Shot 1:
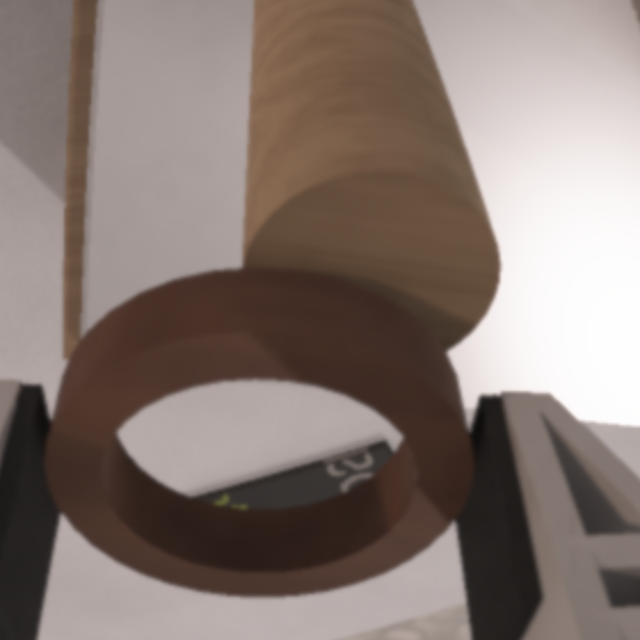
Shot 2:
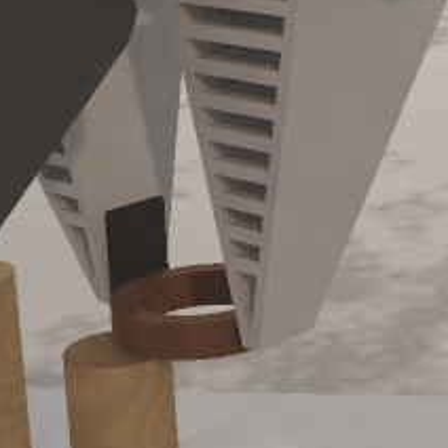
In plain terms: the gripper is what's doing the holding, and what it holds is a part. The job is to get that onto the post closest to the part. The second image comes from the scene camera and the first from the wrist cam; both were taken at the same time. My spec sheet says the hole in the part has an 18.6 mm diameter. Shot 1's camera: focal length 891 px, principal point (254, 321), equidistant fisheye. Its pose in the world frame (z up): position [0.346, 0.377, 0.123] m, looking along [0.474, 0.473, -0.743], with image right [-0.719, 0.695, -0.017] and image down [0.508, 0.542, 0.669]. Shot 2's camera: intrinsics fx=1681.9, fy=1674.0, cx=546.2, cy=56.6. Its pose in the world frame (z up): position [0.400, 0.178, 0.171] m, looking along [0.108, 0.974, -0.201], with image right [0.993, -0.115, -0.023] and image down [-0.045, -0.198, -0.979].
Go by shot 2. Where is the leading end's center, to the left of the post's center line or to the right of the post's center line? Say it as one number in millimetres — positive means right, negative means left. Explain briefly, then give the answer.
Leading end at (204, 327), post at (117, 348)
Gap along the axis ≈ 1.0 mm
Pushed straight on, it lands at (205, 334)
Its miss has a component of 89.0 px right
Scale that way ≈ 7.35 px/mm
Offset = 89.0 / 7.35 = 12.1 mm
Final answer: 12.1

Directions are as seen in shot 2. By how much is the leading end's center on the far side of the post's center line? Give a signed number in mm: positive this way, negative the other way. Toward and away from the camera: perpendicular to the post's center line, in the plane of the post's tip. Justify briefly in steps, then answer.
Shot 2: leading end at (204, 327), post at (117, 348)
Shot 1: leading end at (260, 422), post at (372, 282)
Let g be the gap along the axis, d the offset away from shot 2's camera, and s the offset to the right in shot 2
s ≈ 12.1 mm
In shot 2 it looks 1.5 mm out along the axis: 0.94 g + 0.35 d - 0.01 s = 1.5
In shot 1 it looks -8.0 mm across the axis (right is positive): 0.65 d - 0.76 s = -8.0
Solving: g = 1.0 mm, d = 1.8 mm
Final answer: 1.8
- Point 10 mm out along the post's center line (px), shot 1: (389, 417)
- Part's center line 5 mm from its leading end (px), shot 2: (202, 294)
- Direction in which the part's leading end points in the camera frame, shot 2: [0.02, 0.98, 0.20]
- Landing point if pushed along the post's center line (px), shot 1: (260, 410)

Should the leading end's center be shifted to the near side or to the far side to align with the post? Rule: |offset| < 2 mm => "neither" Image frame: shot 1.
Near side

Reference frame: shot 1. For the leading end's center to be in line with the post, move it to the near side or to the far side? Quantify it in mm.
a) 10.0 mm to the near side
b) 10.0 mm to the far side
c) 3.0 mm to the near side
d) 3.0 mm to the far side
a
